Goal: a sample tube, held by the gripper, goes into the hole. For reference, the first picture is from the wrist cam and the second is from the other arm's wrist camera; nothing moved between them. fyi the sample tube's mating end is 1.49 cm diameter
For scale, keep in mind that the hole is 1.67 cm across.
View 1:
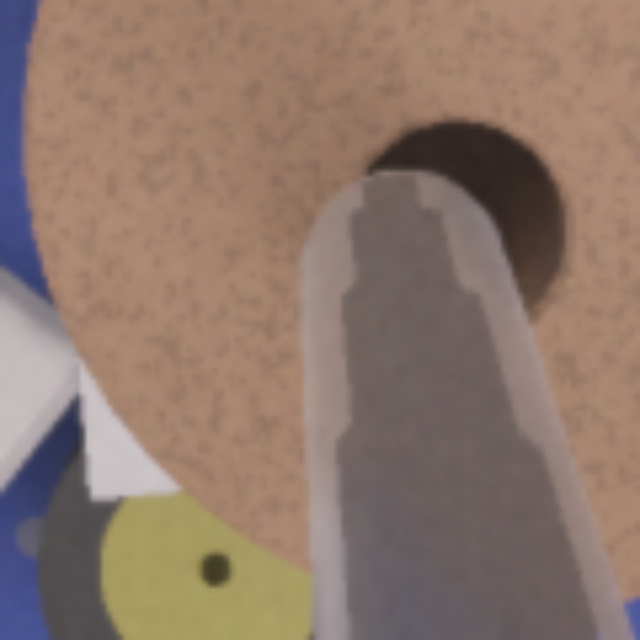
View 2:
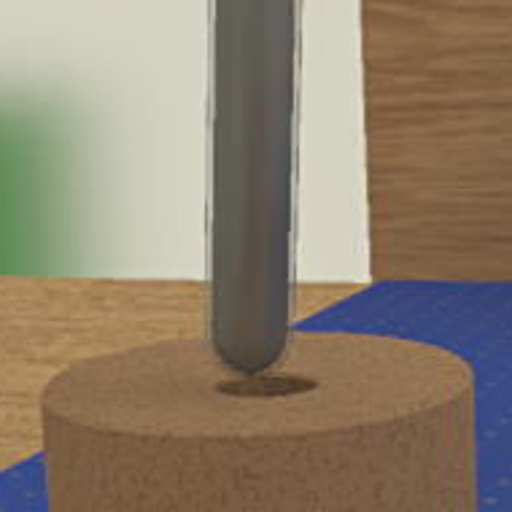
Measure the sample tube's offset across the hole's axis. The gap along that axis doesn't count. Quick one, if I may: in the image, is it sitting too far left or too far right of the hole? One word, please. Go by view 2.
left

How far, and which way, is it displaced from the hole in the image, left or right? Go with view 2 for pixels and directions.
3.1 mm left

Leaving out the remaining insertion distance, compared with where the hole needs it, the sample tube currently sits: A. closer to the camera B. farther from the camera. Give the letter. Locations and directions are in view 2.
A

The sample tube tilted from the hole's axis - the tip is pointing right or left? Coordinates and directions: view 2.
Left
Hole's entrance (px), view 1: [458, 232]
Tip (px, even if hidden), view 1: [397, 246]
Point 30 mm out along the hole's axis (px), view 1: [467, 348]
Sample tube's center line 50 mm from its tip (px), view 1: [447, 515]
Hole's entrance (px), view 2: [267, 384]
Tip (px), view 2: [248, 377]
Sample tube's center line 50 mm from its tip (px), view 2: [254, 69]
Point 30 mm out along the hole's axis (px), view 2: [258, 205]
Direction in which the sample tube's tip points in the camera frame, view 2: [-0.01, 0.99, 0.16]
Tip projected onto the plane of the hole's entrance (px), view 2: [249, 389]
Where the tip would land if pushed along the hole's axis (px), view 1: [398, 239]

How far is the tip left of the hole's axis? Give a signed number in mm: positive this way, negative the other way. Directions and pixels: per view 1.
4.6

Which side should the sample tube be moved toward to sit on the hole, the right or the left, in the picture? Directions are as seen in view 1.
right

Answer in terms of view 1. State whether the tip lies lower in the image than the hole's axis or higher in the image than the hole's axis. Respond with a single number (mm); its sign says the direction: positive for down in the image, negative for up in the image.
0.5
